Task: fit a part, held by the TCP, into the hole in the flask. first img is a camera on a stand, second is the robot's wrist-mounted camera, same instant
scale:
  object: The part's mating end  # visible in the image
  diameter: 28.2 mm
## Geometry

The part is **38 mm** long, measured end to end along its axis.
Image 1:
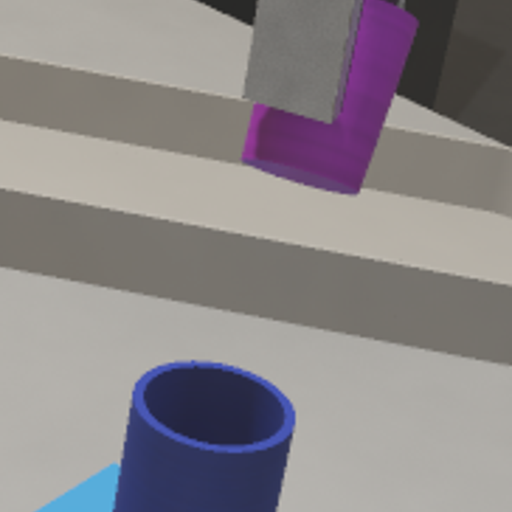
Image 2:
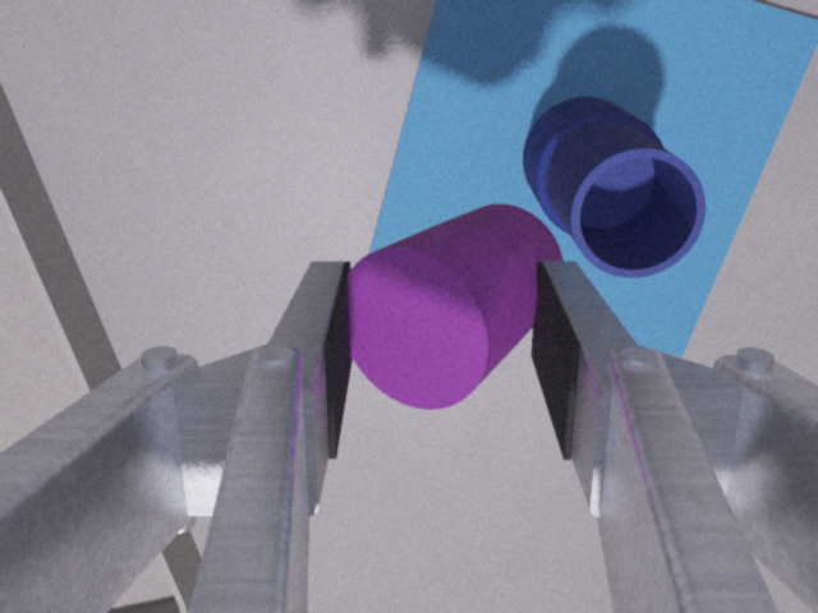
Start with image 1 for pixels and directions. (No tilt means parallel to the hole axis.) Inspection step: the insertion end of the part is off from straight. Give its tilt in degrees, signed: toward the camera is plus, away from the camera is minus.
30.7°
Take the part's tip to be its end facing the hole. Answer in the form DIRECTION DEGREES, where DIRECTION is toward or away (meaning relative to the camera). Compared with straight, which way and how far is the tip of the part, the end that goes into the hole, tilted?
toward 30.7
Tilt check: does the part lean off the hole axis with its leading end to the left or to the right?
Left
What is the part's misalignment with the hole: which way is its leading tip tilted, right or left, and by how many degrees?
Left, 5.5 degrees
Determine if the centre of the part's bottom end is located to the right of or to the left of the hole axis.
Right
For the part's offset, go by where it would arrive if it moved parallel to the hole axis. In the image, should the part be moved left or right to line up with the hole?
Left
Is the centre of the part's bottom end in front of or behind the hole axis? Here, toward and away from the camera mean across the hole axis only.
Behind
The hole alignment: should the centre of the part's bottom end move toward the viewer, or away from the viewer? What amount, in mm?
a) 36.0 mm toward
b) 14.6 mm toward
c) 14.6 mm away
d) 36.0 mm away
a
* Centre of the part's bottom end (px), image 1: [299, 176]
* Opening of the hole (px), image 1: [214, 404]
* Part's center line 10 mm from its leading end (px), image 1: [312, 131]
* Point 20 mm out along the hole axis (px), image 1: [230, 319]
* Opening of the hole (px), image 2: [638, 215]
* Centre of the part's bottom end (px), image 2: [505, 264]
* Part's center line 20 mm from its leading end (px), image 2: [459, 295]
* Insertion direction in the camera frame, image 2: [0.01, -0.36, 0.93]
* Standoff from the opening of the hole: 37.0 mm
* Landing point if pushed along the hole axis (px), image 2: [490, 216]
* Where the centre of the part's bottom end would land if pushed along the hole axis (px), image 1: [269, 327]
